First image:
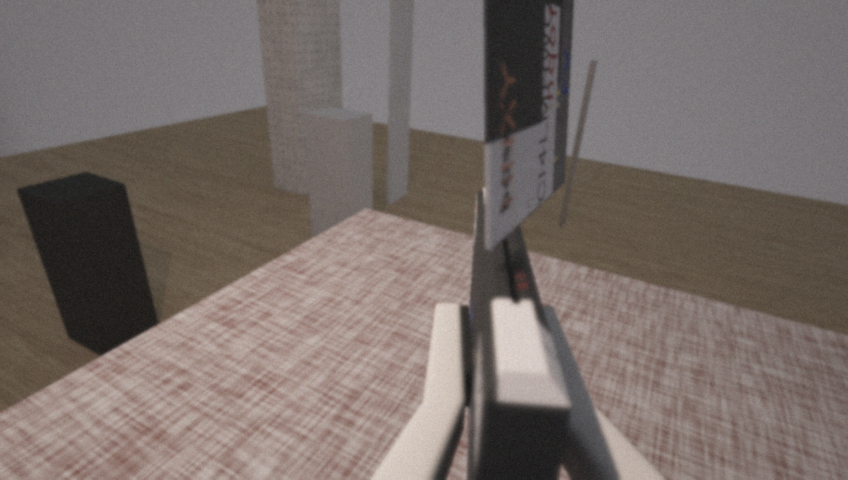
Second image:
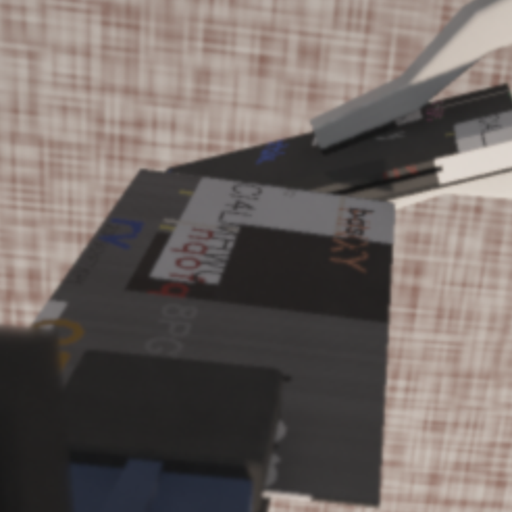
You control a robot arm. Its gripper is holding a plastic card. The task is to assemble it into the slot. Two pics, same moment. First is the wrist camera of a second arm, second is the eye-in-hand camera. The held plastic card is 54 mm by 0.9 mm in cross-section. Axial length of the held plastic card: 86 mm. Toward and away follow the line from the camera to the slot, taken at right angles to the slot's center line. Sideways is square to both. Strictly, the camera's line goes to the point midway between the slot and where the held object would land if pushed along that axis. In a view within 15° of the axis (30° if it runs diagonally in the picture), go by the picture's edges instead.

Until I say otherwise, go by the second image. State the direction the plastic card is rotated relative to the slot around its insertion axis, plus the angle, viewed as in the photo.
clockwise, 23°
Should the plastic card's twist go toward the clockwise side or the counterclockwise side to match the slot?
counterclockwise
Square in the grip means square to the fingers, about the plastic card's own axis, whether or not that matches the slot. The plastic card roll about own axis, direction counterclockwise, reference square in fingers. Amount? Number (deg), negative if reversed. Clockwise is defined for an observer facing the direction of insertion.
-1
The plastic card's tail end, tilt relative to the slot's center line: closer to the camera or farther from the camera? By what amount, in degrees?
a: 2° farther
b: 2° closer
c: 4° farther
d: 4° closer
c
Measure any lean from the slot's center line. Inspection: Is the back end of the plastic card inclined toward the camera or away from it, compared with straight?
The back end is inclined 4° away from the camera.
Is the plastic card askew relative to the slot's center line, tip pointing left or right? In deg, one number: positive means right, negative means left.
-2
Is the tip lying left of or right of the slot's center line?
Left
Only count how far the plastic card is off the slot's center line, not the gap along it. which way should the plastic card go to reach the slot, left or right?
right
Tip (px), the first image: [533, 210]
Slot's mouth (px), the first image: [505, 239]
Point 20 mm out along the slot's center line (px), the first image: [514, 139]
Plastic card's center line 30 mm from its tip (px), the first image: [537, 62]
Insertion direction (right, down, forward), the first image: [-0.02, 0.93, 0.36]
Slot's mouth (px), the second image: [320, 197]
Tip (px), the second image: [269, 187]
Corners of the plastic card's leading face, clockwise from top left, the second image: [147, 168], [389, 201], [389, 205], [147, 172]
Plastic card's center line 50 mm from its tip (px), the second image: [222, 319]
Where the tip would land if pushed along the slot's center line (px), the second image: [272, 181]
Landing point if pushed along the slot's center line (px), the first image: [531, 226]
